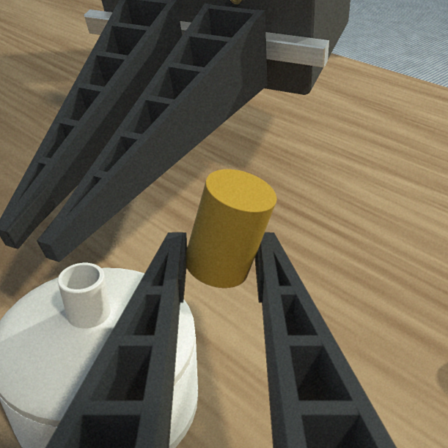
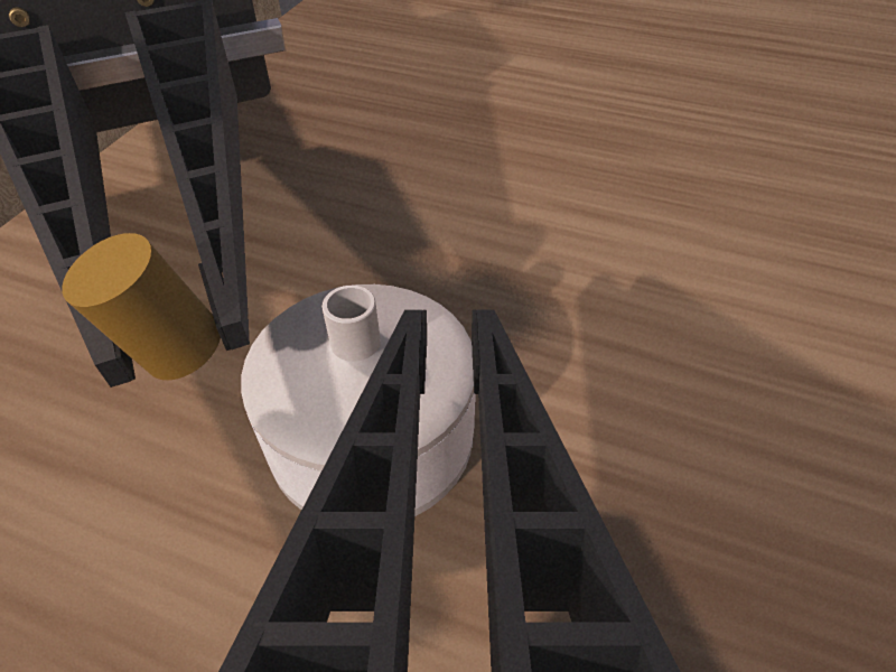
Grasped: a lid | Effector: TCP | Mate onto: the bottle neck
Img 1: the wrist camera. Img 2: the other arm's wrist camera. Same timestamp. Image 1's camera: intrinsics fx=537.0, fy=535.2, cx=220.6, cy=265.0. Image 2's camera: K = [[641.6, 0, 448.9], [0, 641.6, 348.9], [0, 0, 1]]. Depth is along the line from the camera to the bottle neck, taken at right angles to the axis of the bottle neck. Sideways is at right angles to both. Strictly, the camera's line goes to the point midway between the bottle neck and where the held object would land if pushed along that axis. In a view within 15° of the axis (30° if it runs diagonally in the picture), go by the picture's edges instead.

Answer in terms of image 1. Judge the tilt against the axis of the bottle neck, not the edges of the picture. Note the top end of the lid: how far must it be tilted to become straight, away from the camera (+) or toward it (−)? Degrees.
3°
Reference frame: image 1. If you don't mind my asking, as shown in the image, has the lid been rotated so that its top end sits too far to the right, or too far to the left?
Its top end sits 14° too far to the right.
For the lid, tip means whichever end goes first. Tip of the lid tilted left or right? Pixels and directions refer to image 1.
Left
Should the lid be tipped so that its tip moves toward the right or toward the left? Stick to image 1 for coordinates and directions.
Its tip should move toward the right.
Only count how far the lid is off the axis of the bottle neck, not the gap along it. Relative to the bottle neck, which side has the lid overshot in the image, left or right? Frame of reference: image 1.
Right
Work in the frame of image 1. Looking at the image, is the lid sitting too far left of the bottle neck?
No
